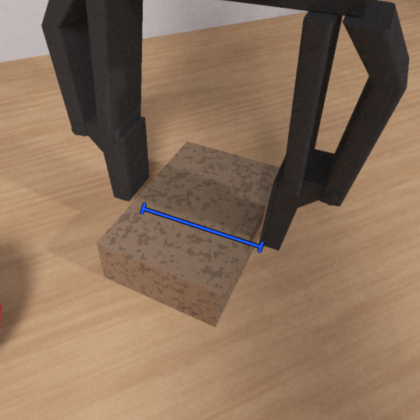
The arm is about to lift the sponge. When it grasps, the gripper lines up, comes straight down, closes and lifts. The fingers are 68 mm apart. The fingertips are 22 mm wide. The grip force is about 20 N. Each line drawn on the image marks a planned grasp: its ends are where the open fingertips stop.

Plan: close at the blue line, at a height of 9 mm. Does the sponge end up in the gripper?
Yes
